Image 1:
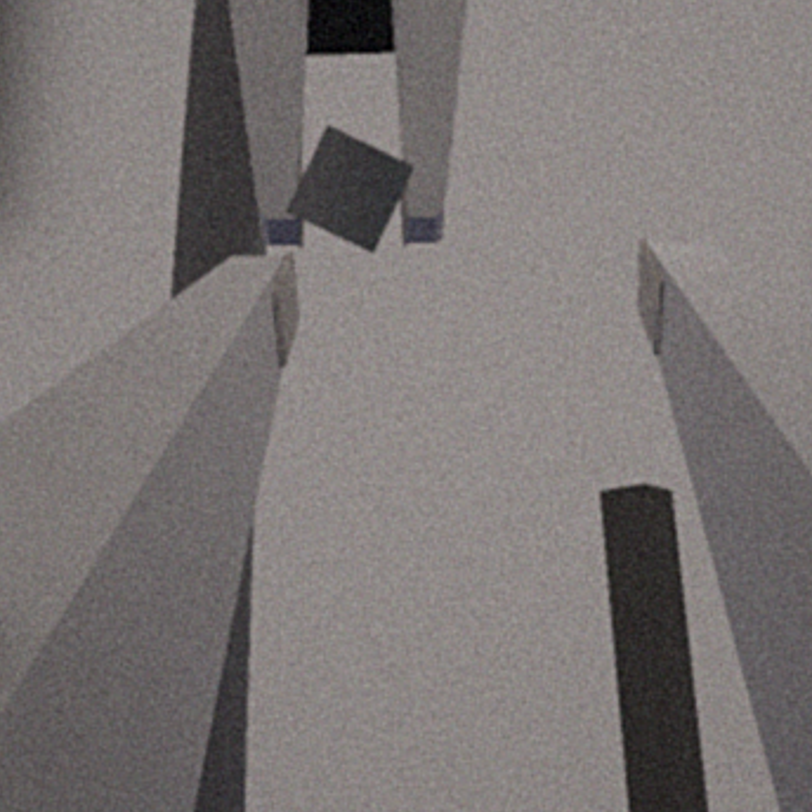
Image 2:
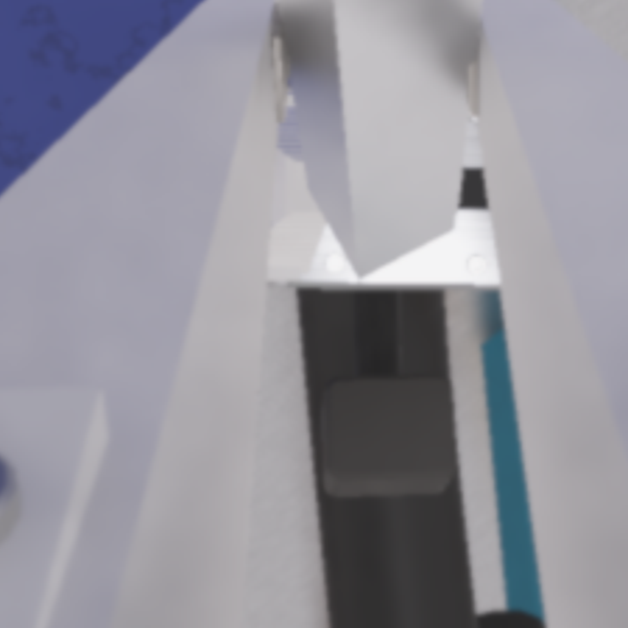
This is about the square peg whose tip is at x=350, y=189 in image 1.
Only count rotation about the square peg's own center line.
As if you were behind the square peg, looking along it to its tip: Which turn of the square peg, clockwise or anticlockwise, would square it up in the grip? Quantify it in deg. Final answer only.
clockwise, 27 degrees

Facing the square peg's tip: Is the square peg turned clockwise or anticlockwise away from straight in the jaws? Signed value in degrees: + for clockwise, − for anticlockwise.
27

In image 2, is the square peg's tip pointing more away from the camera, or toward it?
away

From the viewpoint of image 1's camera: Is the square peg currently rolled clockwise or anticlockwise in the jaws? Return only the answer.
clockwise
